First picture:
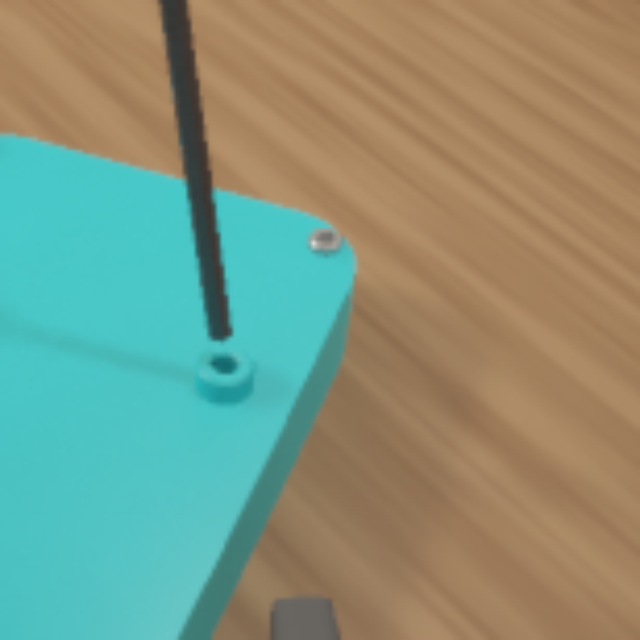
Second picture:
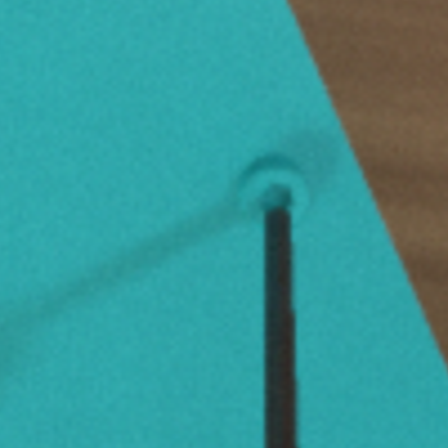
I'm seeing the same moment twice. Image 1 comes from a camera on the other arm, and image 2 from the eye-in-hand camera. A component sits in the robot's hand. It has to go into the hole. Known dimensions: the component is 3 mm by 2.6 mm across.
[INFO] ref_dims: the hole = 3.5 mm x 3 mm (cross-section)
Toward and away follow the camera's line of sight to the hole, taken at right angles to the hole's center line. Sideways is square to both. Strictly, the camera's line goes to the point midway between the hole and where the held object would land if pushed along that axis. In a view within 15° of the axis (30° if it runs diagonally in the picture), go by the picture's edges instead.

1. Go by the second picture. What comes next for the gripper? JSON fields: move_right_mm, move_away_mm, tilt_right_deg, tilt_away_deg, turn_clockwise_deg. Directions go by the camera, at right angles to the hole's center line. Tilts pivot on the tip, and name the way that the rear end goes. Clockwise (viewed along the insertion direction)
{"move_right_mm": 0.8, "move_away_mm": -0.1, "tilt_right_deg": 9, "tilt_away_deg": 0, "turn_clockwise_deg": -22}
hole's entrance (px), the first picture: (225, 362)
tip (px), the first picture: (220, 335)
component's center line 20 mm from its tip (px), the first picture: (200, 195)
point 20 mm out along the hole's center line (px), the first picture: (233, 233)
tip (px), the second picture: (277, 219)
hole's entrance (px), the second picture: (277, 200)
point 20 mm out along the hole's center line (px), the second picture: (311, 271)
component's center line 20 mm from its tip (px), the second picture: (279, 307)
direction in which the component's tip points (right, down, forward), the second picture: [0.01, -0.31, 0.95]
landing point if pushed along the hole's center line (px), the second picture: (270, 204)
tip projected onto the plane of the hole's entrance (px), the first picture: (218, 361)
